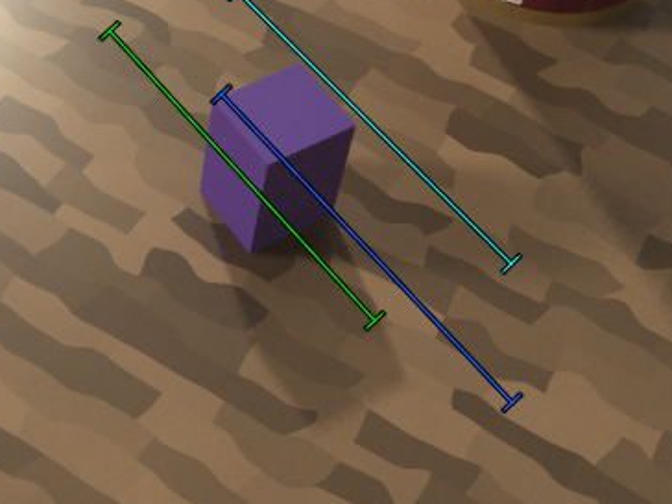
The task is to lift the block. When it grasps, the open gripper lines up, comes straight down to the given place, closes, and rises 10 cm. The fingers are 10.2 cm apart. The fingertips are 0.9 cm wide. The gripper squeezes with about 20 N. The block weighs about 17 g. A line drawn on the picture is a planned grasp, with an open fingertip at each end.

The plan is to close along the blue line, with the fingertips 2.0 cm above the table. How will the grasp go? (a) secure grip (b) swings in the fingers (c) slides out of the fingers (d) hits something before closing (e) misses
a
